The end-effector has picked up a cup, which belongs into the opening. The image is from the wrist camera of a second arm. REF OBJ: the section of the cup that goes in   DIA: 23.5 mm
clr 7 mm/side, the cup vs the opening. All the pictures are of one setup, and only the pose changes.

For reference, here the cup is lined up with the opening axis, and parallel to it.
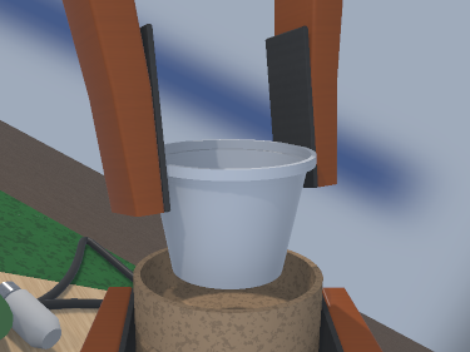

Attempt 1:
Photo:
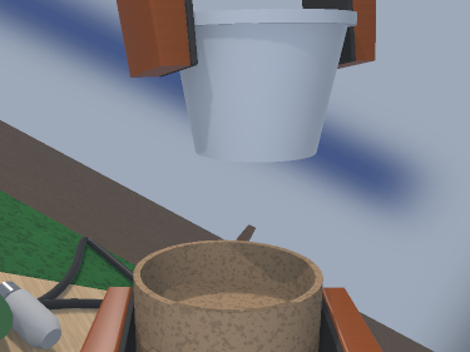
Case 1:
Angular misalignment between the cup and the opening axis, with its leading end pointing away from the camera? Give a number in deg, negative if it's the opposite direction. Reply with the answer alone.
0
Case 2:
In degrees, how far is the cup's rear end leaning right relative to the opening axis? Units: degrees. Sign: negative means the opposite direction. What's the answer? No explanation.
0

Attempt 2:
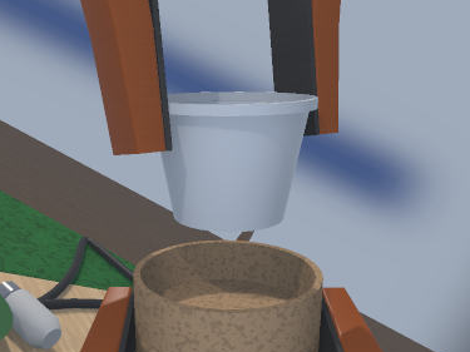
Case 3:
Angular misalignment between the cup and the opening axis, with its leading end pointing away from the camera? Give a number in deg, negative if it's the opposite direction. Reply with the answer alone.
0
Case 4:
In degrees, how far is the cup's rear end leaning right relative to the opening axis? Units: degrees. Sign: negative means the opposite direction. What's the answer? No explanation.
0

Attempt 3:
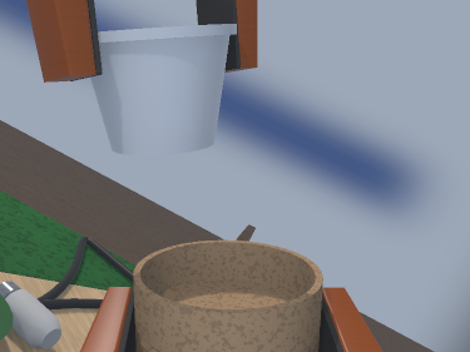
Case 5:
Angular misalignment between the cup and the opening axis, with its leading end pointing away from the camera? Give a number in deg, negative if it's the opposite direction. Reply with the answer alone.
1
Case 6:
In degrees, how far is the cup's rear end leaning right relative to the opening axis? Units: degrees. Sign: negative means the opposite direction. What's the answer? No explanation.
-3

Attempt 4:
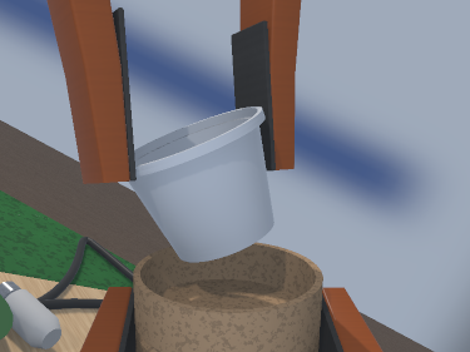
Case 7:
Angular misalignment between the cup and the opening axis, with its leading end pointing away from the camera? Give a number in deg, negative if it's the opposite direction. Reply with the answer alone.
2
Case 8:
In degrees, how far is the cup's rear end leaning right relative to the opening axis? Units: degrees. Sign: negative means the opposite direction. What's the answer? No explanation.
-21

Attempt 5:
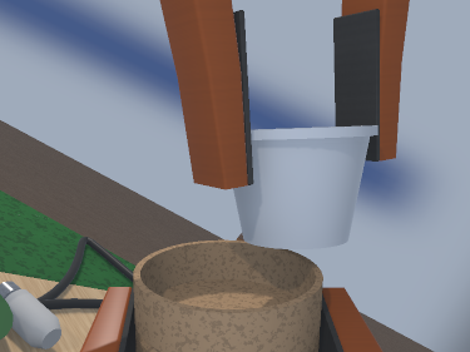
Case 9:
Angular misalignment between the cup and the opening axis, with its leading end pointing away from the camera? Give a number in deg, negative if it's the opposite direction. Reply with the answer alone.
-7
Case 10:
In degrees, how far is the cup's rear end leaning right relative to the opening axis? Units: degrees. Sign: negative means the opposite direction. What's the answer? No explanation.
-2

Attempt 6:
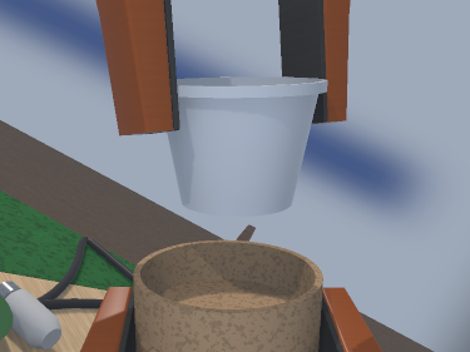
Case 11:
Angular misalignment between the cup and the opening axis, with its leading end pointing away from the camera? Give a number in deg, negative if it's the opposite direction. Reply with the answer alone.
0
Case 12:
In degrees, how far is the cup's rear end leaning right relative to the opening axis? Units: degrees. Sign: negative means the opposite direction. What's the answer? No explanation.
0

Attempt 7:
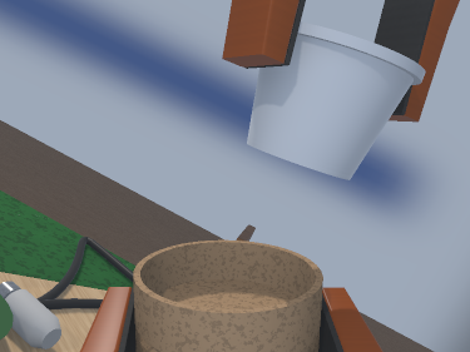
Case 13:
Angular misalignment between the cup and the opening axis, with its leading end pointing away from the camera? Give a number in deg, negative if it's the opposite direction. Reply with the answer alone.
-7
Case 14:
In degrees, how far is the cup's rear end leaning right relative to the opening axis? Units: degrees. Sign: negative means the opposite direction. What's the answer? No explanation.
19
